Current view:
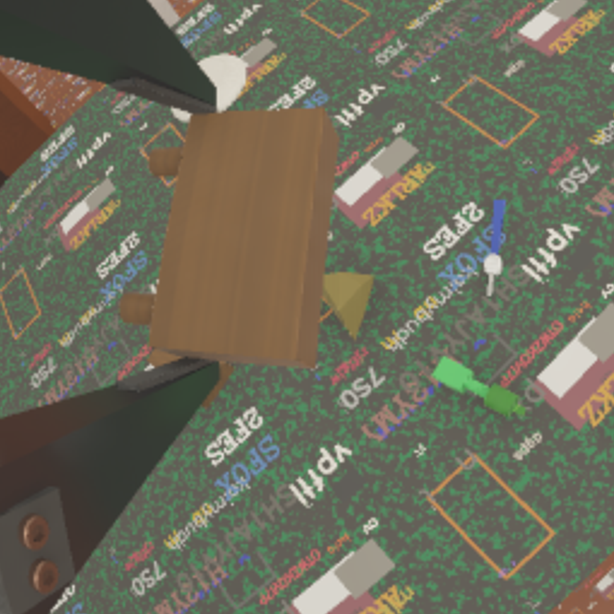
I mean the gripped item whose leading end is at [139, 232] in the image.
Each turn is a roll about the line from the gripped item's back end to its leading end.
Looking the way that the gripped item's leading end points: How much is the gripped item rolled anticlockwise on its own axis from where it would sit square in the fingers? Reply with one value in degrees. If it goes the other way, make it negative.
-19.3
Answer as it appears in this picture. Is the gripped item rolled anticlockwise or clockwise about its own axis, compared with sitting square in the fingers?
clockwise
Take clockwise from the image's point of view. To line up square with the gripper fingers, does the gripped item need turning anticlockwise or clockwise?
anticlockwise
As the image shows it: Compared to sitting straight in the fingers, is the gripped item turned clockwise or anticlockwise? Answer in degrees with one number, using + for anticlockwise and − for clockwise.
-19.3
